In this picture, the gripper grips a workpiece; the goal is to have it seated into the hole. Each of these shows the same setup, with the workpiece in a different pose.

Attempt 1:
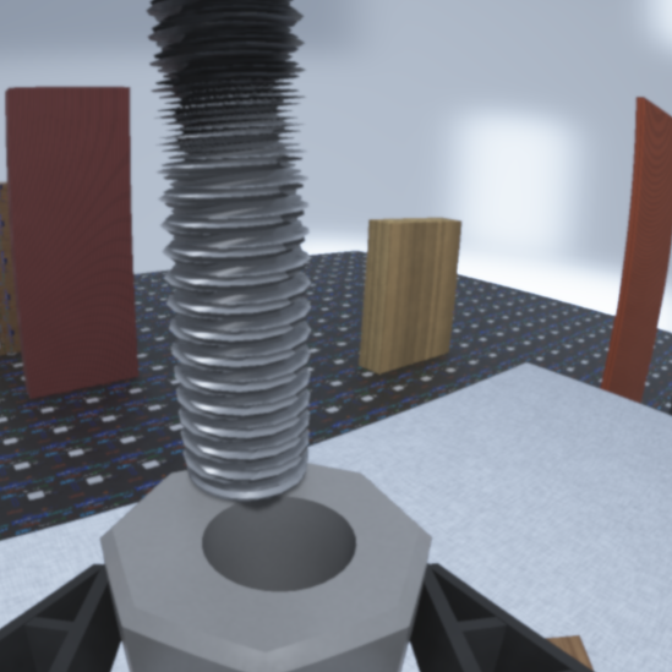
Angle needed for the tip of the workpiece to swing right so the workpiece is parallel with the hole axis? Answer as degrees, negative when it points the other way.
-1
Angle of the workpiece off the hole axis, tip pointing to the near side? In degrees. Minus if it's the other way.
-4
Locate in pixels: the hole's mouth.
(279, 539)
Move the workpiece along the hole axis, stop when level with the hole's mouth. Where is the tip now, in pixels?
(247, 471)
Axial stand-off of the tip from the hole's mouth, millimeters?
0.8 mm

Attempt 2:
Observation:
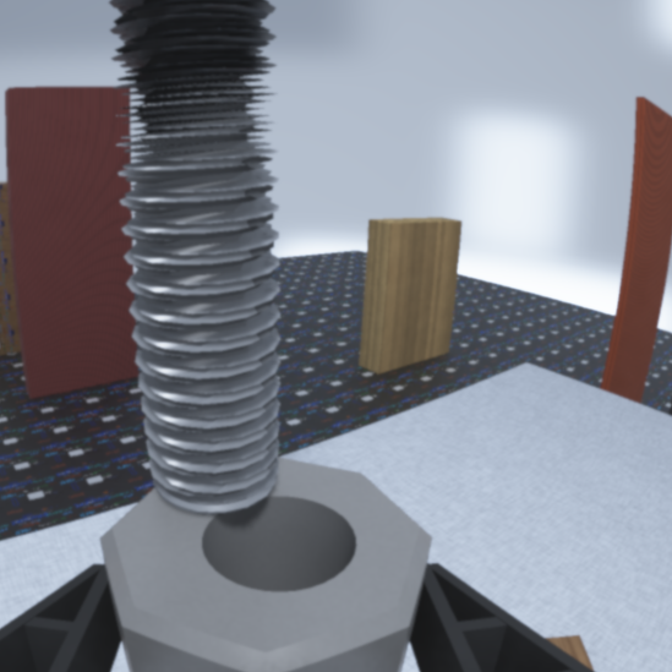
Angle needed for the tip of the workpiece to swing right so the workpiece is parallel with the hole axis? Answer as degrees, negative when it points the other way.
-1
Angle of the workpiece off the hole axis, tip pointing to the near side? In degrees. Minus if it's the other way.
-5
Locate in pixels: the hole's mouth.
(279, 539)
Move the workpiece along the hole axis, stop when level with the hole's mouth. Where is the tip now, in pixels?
(215, 482)
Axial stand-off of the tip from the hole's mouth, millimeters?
1.0 mm

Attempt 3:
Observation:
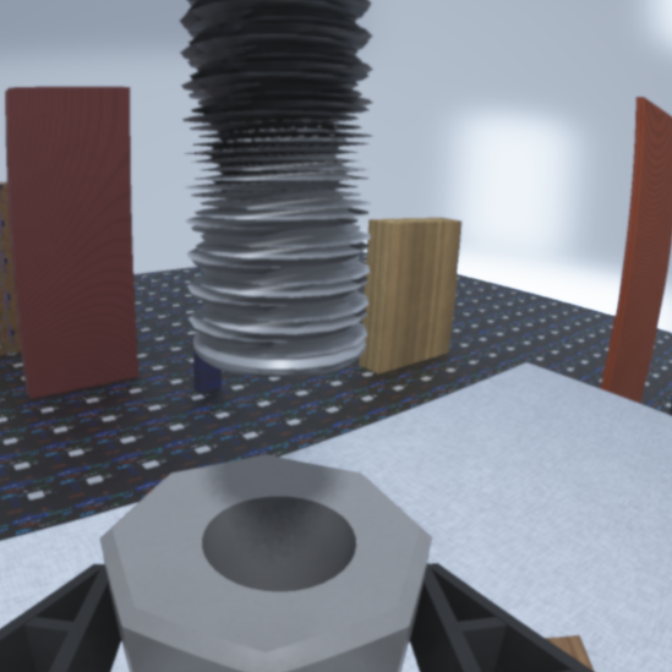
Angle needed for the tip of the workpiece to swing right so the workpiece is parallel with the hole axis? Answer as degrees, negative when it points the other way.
0
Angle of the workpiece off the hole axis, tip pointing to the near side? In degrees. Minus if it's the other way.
0
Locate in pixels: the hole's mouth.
(279, 539)
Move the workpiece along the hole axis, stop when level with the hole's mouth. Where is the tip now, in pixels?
(277, 539)
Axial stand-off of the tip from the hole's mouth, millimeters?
27.1 mm

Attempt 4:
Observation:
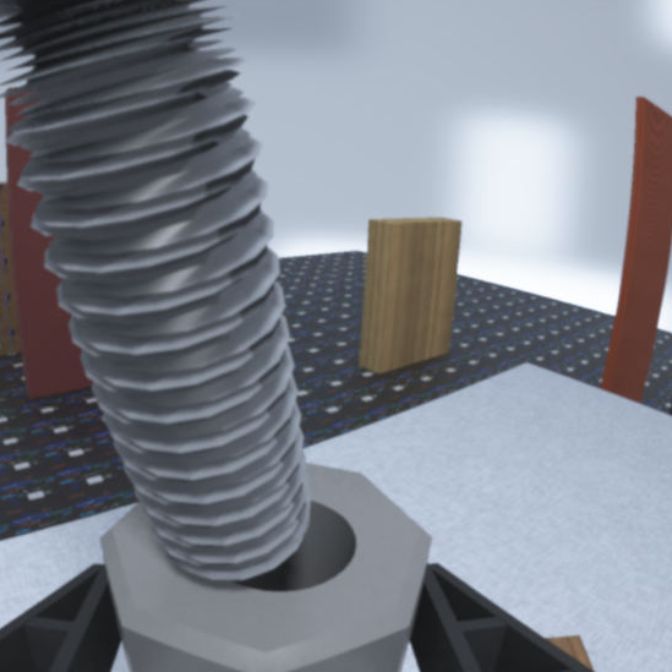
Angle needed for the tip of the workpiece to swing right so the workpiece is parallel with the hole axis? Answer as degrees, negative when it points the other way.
-8
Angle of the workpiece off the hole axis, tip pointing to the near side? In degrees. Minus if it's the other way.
-15
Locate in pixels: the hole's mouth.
(279, 539)
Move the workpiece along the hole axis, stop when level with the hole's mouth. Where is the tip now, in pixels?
(235, 549)
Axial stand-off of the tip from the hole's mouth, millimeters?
5.1 mm

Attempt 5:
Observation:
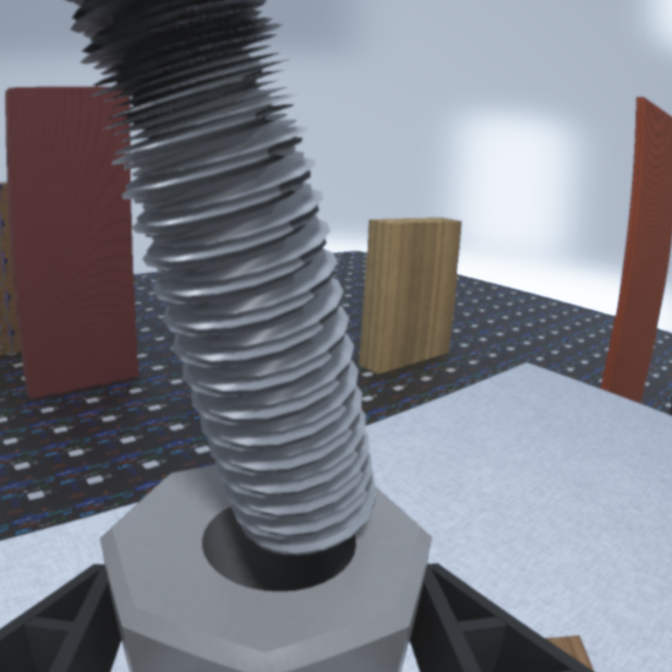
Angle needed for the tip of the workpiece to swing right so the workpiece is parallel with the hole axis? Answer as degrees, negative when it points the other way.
-13
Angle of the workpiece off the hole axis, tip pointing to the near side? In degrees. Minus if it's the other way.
-9
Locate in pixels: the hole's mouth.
(279, 539)
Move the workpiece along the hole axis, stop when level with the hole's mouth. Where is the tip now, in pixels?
(306, 519)
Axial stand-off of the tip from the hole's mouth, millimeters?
2.6 mm

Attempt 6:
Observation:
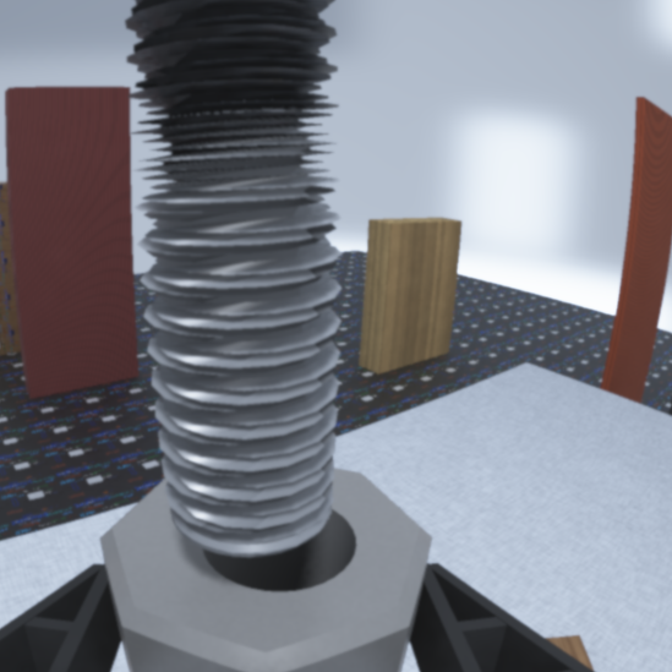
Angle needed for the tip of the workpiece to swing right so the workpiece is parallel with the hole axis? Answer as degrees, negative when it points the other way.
-1
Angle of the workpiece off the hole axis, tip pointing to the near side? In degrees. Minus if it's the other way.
-2
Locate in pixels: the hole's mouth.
(279, 539)
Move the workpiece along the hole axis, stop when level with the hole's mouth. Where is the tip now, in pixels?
(251, 559)
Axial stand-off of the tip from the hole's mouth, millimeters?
8.3 mm

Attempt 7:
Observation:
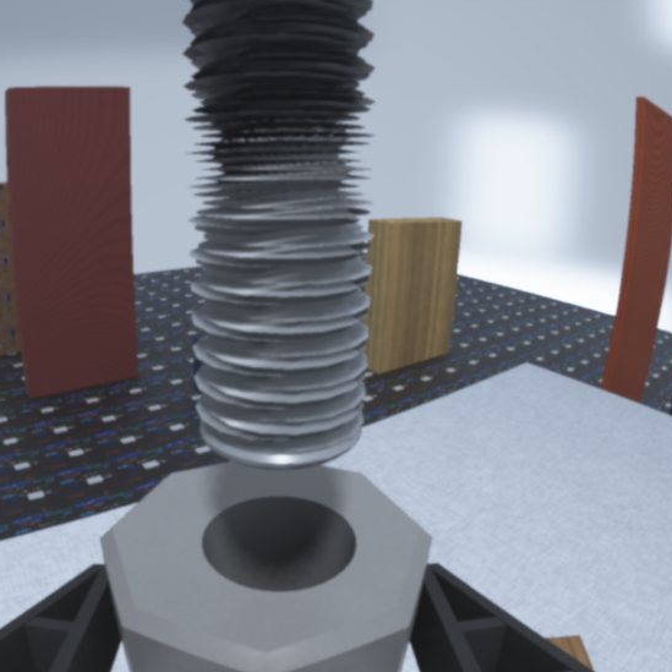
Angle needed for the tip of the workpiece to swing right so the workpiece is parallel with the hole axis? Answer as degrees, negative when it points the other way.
0
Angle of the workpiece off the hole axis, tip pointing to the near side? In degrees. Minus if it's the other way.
0
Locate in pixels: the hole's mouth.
(279, 539)
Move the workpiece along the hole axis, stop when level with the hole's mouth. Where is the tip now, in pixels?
(279, 539)
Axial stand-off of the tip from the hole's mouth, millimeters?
16.6 mm
